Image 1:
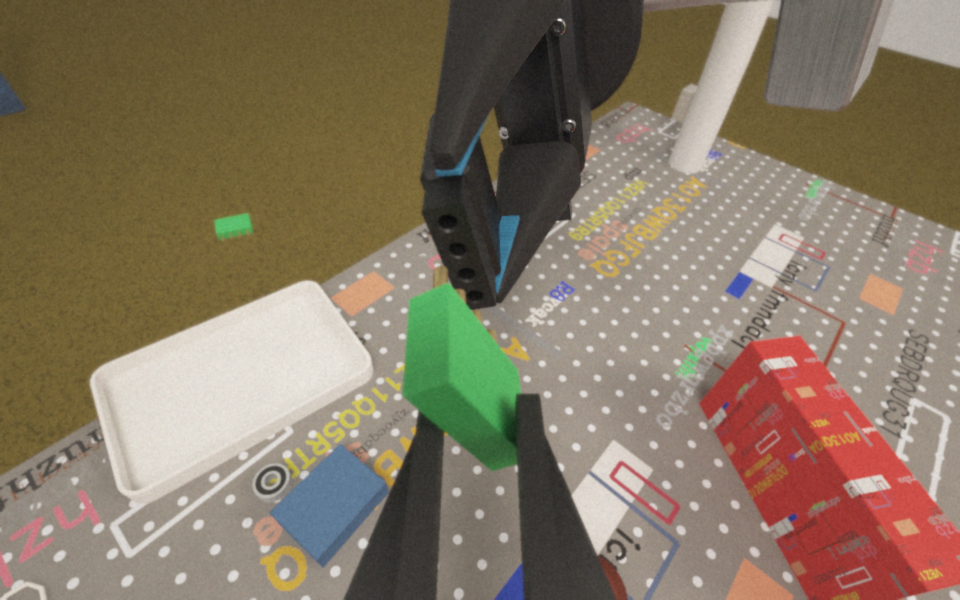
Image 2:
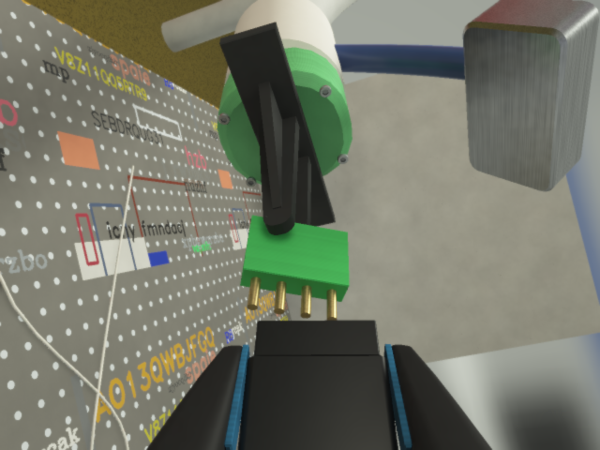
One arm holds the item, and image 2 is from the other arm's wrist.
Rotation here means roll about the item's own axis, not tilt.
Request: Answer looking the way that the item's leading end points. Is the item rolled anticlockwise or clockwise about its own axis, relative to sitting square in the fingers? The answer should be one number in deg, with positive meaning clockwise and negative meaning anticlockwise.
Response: -28
